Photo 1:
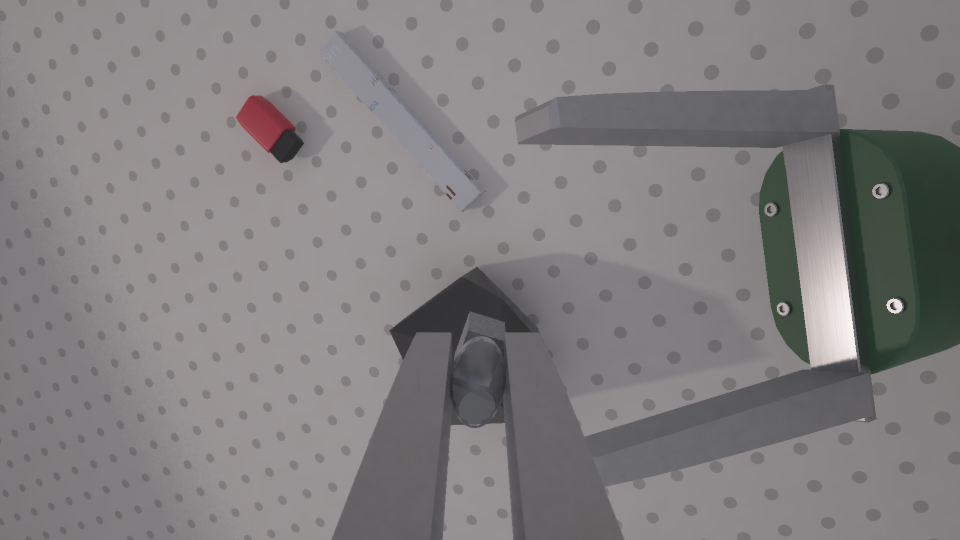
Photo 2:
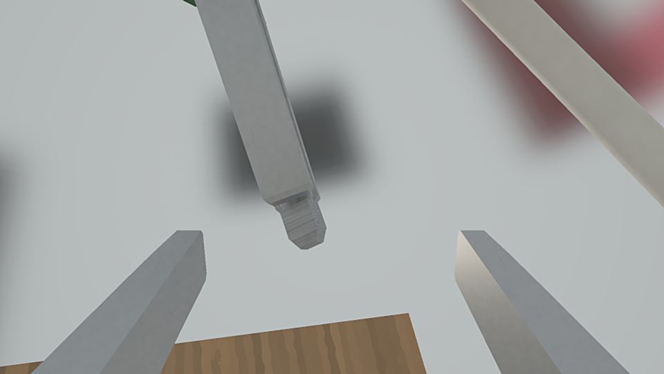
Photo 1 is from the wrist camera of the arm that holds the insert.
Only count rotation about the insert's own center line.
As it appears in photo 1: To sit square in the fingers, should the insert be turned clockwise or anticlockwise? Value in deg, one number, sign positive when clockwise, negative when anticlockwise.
-18
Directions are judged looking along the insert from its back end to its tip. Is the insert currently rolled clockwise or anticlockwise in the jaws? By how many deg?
clockwise, 18°
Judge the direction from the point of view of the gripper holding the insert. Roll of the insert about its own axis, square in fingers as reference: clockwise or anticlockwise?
clockwise
